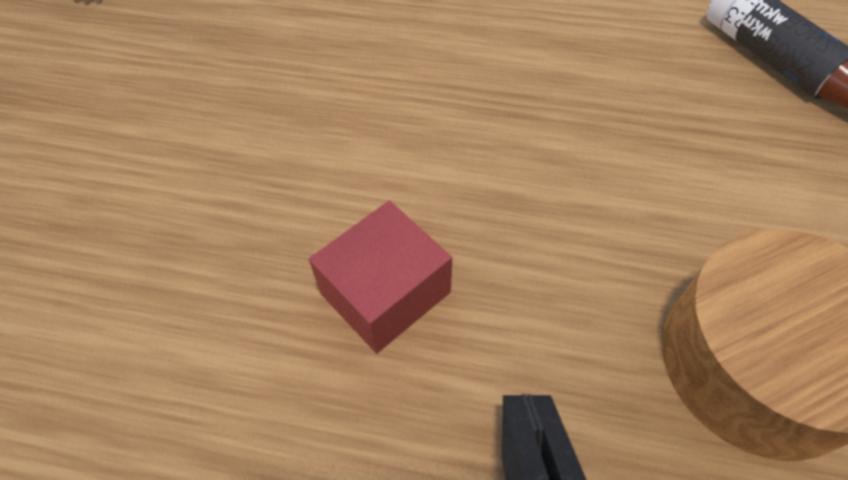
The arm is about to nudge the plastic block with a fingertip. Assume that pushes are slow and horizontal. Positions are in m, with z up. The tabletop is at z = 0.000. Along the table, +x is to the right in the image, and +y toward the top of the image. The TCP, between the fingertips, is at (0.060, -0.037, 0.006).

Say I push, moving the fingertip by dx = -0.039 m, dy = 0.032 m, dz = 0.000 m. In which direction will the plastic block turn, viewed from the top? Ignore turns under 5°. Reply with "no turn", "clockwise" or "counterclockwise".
clockwise
